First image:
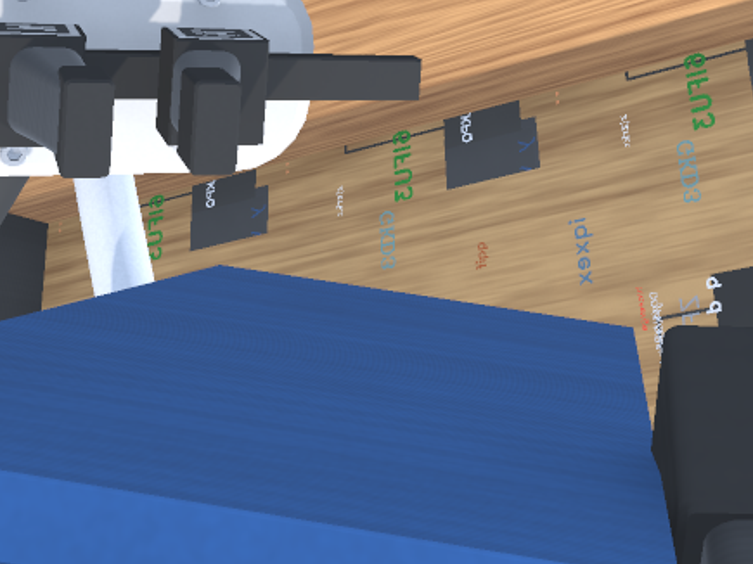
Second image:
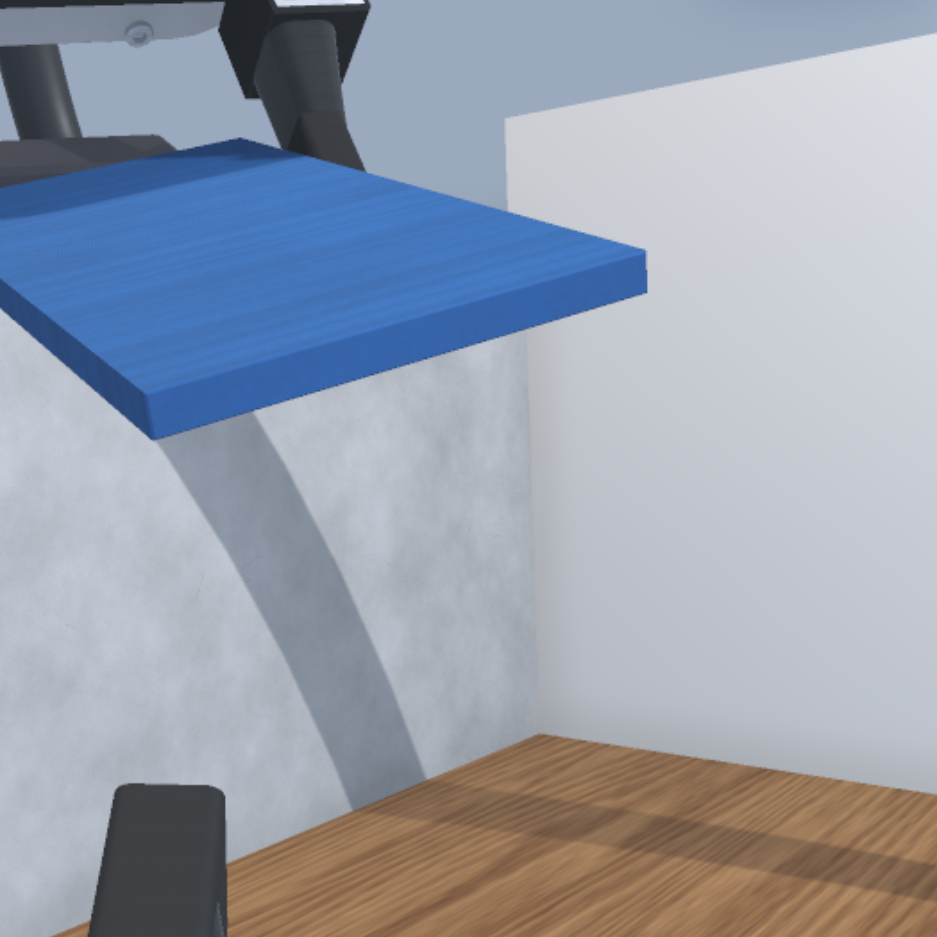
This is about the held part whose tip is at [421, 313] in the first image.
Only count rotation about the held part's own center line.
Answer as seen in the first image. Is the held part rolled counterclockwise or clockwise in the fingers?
clockwise
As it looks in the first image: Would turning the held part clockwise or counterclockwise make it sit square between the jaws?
counterclockwise
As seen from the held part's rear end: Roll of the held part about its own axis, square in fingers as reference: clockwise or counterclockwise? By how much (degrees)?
clockwise, 6.6 deg
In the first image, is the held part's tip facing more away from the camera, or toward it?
away
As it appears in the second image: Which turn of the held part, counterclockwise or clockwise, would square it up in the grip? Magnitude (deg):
clockwise, 6.6 deg
